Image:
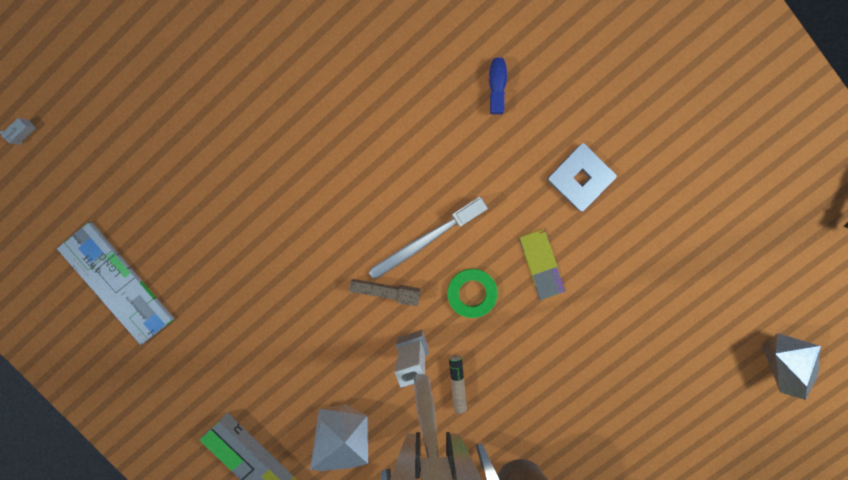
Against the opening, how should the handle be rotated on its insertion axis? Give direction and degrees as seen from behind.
Anticlockwise 19°
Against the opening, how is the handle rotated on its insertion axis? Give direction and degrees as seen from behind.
Clockwise 19°
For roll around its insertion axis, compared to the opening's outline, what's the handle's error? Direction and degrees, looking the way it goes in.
Clockwise 19°
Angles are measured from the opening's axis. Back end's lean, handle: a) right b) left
a
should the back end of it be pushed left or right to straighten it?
left
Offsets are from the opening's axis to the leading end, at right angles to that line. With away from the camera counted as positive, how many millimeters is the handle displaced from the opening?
-1.3 mm
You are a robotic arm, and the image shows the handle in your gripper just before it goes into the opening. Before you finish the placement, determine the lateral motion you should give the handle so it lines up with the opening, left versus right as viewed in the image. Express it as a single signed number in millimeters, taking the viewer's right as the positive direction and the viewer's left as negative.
-7.0 mm
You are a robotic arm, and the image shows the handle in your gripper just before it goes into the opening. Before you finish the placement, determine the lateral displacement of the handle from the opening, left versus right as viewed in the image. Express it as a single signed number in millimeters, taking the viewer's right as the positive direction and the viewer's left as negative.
+7.0 mm
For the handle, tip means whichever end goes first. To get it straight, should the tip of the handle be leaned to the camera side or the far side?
Lean it 6° to the camera side.
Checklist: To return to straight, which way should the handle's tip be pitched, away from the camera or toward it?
The tip should be pitched 6° toward the camera.
